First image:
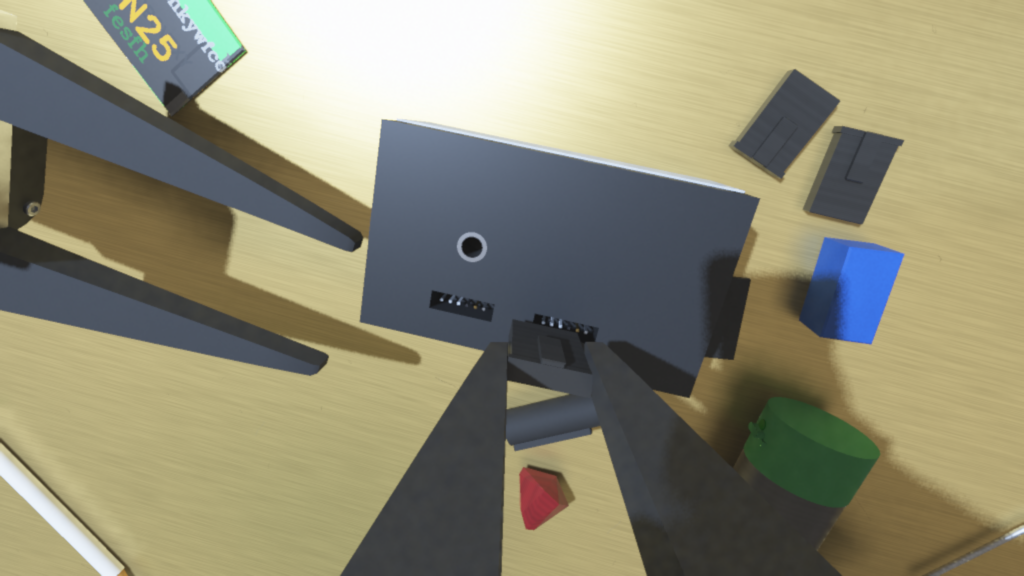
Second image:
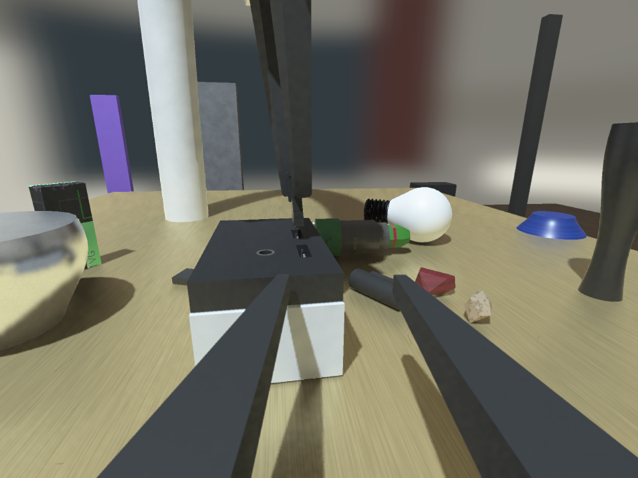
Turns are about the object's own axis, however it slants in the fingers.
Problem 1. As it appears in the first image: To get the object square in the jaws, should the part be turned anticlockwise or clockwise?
anticlockwise
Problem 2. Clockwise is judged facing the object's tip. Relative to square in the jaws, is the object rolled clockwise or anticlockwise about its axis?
anticlockwise
